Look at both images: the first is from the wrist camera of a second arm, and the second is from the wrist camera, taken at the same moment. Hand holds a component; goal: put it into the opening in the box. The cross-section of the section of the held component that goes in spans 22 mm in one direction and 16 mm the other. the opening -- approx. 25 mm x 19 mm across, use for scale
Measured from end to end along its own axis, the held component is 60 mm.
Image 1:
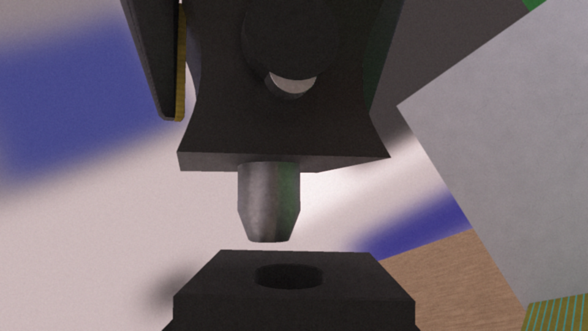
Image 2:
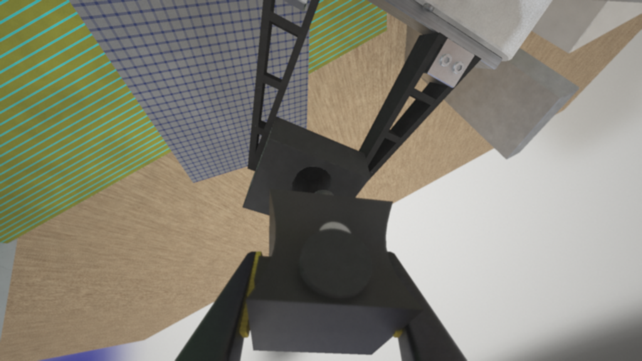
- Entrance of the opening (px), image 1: (289, 274)
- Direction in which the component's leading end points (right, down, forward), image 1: [0.01, 1.00, -0.09]

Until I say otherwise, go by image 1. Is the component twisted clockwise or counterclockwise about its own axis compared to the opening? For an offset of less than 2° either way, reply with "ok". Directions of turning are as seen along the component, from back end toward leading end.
Counterclockwise
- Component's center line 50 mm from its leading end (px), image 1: (267, 62)
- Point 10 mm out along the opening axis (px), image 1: (289, 238)
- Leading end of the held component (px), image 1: (268, 239)
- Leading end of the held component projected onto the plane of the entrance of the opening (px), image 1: (267, 276)
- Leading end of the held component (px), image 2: (322, 199)
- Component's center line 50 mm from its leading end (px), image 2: (323, 302)
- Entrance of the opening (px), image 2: (310, 185)

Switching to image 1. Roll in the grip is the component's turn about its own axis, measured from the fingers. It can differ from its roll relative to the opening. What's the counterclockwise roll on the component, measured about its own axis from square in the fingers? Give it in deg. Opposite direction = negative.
-8.5
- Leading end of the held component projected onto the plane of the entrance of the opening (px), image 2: (322, 186)

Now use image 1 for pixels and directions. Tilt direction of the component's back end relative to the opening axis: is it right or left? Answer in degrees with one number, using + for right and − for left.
-1.4

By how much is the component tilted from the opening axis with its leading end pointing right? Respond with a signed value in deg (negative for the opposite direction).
1.4

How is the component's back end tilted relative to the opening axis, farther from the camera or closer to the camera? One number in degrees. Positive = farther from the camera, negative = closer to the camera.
3.9

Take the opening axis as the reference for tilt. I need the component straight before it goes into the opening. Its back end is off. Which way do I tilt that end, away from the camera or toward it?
Toward the camera.
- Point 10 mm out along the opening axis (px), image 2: (310, 198)

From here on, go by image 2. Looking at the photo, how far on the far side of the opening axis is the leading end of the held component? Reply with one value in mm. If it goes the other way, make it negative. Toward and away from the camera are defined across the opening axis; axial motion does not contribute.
0.7

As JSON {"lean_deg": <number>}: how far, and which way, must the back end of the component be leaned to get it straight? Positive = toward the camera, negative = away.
{"lean_deg": 4.1}

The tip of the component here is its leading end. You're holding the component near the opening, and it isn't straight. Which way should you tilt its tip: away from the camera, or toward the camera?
away
